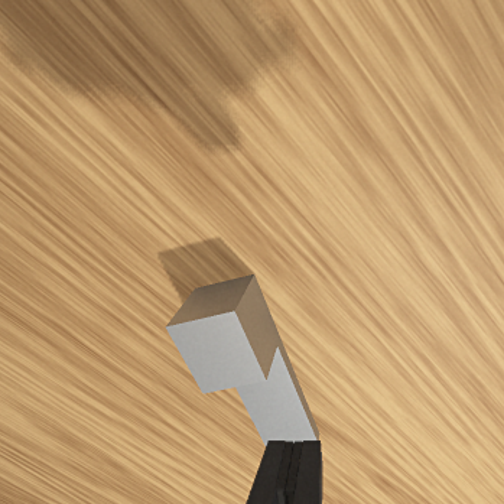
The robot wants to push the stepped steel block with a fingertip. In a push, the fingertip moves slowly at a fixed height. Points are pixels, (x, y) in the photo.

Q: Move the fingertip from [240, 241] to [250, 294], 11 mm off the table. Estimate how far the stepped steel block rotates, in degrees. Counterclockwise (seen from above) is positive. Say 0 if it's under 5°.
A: 0
